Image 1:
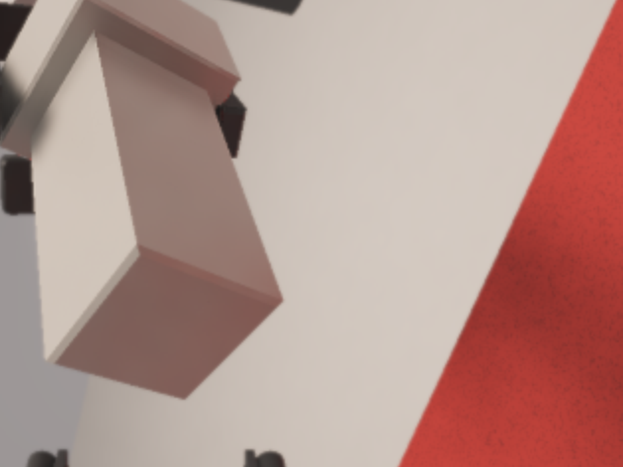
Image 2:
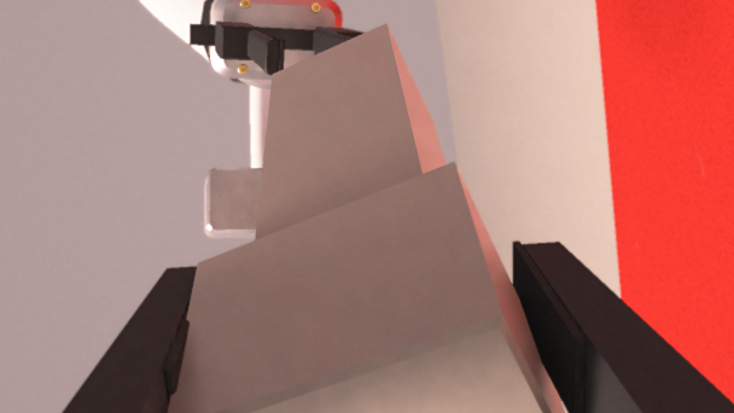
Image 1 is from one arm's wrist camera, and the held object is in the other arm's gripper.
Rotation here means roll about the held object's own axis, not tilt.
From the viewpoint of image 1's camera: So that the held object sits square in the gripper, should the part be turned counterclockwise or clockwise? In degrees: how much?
counterclockwise, 22 deg

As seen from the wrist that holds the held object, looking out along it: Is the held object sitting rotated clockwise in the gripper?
no

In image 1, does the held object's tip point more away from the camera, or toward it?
toward

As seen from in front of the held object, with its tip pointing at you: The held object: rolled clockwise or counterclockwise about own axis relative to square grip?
clockwise

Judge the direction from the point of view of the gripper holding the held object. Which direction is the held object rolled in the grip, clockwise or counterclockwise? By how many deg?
counterclockwise, 22 deg
